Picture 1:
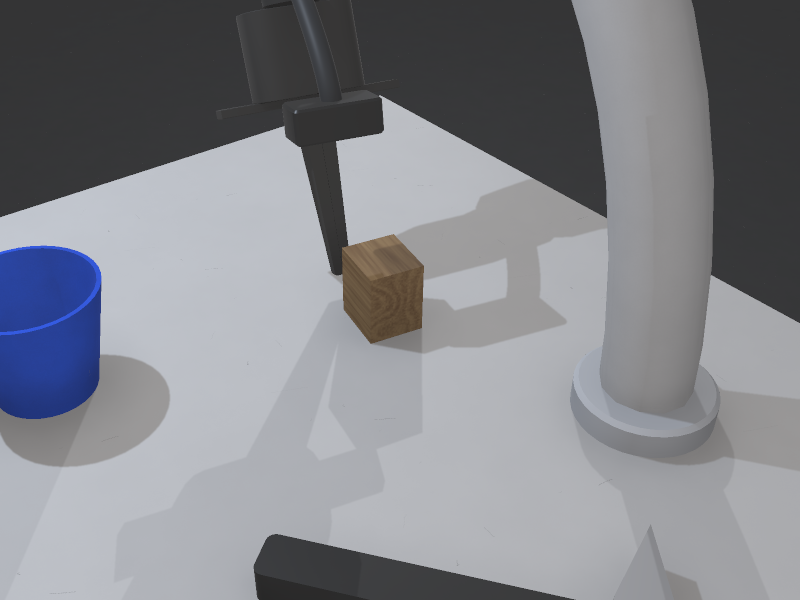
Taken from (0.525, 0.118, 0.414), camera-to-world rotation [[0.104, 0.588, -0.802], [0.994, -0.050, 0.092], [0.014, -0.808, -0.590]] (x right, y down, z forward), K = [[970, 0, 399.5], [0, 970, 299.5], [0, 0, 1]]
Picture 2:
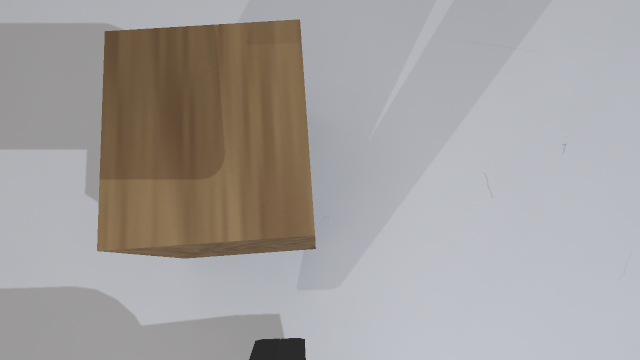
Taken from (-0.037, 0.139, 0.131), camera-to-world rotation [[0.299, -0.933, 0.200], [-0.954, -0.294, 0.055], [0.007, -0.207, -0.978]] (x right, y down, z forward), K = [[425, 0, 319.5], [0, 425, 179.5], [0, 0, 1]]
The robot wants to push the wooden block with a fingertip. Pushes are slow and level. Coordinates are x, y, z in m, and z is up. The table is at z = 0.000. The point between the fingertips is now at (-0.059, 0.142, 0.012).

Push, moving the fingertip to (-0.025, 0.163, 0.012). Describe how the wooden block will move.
It slides along with almost no turn.
